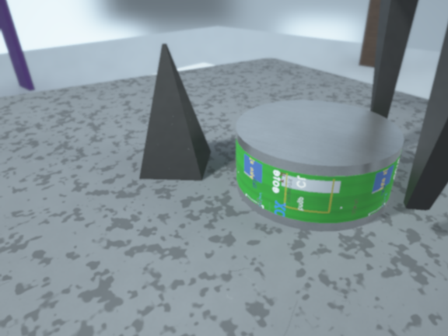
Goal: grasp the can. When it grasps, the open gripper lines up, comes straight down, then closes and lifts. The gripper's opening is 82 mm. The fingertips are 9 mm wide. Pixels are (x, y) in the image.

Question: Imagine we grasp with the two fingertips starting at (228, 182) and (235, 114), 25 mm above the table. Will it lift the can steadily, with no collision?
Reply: No
